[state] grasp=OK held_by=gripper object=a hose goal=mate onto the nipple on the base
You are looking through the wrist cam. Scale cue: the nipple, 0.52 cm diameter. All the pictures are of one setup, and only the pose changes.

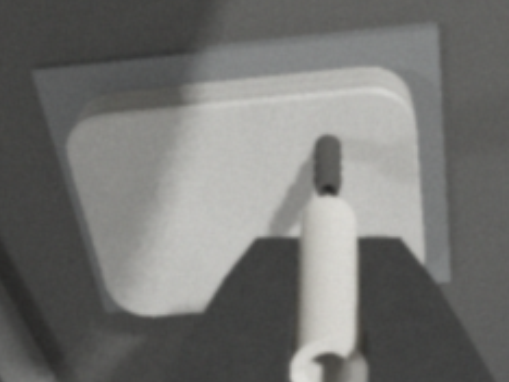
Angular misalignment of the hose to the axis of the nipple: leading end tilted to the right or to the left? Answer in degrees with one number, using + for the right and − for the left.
-0.1

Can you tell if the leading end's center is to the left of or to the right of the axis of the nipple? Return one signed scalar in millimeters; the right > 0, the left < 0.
-0.1

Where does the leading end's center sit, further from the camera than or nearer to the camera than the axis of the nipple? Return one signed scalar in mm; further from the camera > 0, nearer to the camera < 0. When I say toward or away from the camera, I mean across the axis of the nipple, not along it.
1.2

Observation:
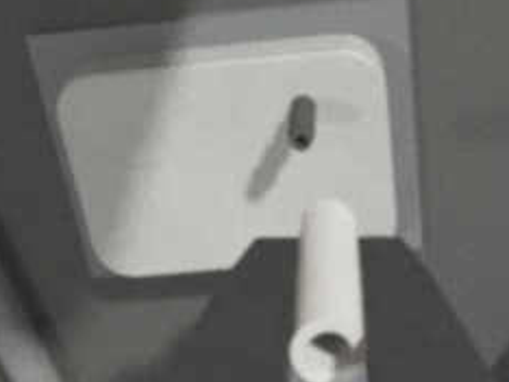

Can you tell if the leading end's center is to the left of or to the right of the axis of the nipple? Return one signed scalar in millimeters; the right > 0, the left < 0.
5.0

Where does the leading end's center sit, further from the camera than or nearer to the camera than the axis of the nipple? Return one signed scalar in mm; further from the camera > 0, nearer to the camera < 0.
5.1

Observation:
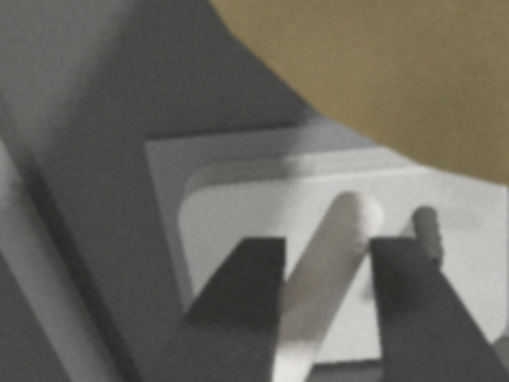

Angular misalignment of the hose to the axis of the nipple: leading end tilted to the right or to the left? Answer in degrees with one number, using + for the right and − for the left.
21.5

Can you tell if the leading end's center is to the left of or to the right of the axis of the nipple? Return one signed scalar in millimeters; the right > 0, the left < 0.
-11.7

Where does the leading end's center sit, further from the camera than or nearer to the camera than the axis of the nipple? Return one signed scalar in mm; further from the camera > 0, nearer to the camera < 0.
-19.5

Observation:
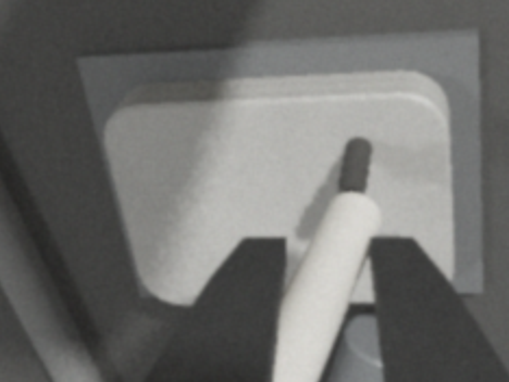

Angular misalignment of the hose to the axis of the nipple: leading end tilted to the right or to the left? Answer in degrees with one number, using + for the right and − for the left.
8.9

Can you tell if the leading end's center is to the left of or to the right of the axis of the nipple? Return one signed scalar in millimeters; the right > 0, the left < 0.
1.2

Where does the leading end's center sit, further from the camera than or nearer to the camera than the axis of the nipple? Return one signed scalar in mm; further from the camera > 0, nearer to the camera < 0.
-0.6
